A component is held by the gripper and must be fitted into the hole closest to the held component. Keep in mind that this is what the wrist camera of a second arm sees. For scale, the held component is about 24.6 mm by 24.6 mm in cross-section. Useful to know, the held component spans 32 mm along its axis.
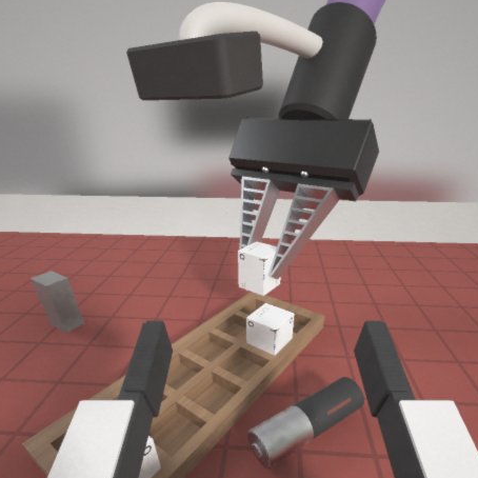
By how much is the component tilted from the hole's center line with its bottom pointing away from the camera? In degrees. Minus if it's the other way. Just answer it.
0
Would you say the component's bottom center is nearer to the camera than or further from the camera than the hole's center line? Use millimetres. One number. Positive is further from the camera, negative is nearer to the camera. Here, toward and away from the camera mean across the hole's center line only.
0.2
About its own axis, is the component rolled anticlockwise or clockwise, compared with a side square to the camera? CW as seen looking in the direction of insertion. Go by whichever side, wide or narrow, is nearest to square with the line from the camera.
Clockwise
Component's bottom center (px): (259, 285)
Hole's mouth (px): (259, 309)
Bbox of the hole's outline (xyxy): [238, 298, 279, 320]
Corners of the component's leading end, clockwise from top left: (239, 287), (256, 276), (279, 284), (263, 295)
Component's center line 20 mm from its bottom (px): (260, 263)
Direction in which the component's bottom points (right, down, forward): [-0.01, 0.83, 0.56]
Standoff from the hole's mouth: 22.6 mm
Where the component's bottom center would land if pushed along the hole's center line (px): (259, 308)
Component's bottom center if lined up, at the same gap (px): (259, 285)
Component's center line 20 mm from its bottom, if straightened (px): (259, 263)
